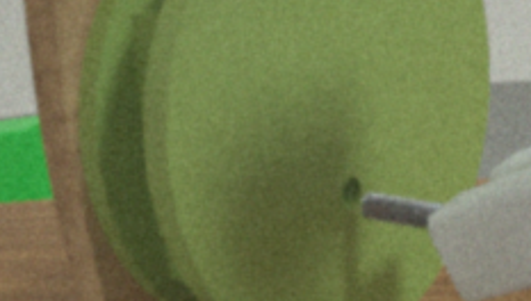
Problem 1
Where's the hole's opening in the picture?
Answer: (352, 193)
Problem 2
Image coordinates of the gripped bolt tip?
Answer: (367, 205)
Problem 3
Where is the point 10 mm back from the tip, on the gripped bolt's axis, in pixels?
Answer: (414, 213)
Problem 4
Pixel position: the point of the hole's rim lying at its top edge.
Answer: (355, 178)
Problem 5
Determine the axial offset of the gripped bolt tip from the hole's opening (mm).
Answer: 3.6
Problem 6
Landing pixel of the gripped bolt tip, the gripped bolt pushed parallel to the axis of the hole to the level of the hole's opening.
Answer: (352, 202)
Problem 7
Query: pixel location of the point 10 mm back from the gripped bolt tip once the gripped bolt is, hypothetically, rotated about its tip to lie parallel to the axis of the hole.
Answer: (412, 214)
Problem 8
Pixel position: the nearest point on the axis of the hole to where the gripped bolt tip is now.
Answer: (367, 196)
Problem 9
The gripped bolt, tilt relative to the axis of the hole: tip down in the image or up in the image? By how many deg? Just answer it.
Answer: 1° down
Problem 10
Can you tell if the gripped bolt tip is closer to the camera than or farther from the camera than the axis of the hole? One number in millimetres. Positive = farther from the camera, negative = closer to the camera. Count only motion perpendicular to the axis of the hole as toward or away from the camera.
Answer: 0.6
